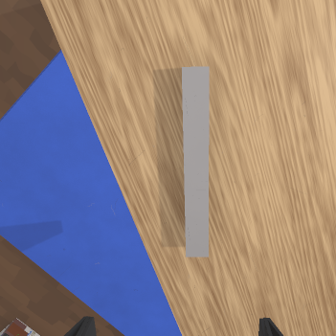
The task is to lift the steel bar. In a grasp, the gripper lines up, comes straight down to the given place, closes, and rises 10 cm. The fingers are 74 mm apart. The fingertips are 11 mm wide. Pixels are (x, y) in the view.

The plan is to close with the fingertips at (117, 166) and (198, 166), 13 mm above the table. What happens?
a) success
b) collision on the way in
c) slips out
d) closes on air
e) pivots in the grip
b
